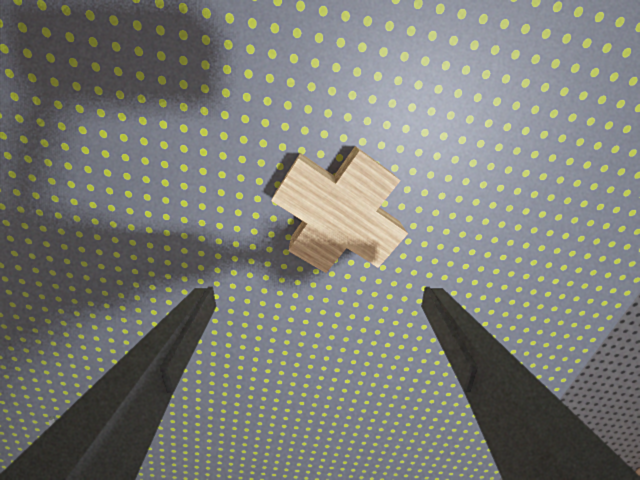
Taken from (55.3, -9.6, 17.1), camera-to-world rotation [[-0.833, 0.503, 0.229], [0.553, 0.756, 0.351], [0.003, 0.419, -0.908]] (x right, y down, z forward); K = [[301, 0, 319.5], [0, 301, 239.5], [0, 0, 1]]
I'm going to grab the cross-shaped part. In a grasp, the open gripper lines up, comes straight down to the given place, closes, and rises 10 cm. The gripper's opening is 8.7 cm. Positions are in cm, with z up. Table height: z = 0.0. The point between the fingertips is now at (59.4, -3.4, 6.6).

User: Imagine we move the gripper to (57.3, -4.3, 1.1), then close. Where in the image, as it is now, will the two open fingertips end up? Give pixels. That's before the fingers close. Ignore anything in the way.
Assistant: (263, 210) and (419, 210)

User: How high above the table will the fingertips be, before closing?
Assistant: 1.1 cm

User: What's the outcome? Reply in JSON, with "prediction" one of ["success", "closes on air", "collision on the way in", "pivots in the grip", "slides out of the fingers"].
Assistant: {"prediction": "success"}
